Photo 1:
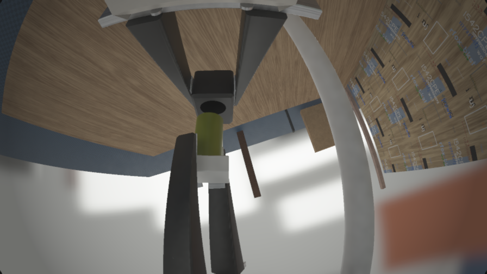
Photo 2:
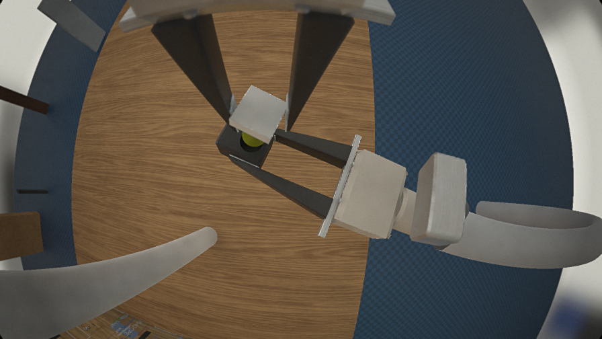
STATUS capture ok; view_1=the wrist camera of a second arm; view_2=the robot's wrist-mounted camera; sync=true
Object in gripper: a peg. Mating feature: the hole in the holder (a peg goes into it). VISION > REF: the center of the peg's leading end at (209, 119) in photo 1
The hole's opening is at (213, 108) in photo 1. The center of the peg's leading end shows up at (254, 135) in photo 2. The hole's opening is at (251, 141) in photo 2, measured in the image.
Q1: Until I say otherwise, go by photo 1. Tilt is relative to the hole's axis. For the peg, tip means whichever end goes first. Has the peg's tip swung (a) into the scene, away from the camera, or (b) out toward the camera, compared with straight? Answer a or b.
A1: a
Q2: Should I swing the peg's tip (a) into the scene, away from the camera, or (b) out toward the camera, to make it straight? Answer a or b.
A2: b
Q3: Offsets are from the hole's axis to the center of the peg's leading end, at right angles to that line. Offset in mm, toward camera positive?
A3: 1.7 mm
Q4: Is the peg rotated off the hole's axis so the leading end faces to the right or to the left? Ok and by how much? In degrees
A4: Right, 2 degrees
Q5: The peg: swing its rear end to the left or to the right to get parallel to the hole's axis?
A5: Right
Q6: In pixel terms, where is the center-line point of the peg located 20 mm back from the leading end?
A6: (208, 142)
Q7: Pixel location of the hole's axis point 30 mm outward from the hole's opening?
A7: (211, 143)
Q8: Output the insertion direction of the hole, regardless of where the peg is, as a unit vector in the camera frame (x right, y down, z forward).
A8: [-0.05, -0.92, 0.40]
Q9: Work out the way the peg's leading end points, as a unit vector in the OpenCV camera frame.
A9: [-0.04, -0.88, 0.48]
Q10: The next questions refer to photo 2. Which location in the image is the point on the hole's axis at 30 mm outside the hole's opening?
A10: (250, 126)
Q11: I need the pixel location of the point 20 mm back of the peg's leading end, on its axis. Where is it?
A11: (256, 125)
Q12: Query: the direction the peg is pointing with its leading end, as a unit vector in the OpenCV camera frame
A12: [-0.29, 0.20, 0.94]
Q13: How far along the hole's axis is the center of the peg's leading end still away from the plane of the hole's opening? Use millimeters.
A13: 10.9 mm
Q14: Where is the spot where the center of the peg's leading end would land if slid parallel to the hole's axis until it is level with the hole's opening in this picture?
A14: (254, 140)
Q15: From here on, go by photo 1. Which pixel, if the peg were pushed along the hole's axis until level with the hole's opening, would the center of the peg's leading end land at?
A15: (210, 106)
